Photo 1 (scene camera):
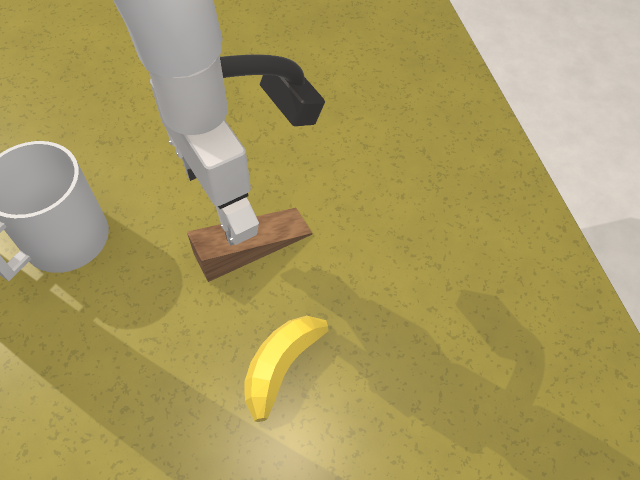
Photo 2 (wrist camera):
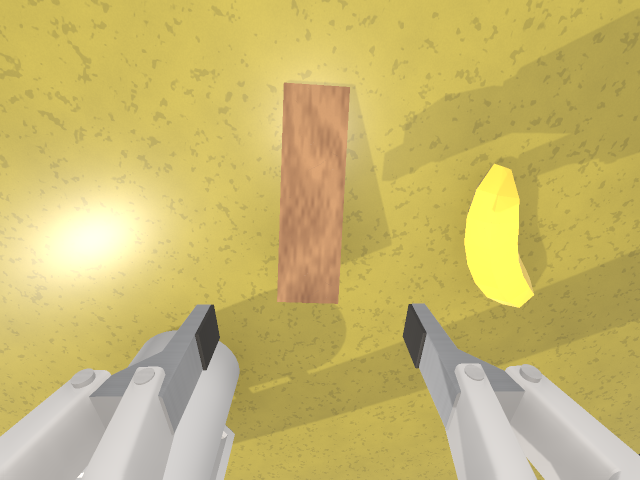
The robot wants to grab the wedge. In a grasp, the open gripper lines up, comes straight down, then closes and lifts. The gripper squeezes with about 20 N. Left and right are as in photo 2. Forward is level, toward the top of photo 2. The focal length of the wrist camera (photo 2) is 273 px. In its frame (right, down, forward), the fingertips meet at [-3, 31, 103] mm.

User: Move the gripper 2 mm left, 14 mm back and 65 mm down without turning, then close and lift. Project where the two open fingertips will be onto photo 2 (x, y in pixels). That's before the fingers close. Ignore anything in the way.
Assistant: [251, 267] and [366, 267]

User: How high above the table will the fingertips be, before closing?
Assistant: 23 mm

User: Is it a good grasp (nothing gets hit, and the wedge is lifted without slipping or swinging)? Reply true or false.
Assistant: true
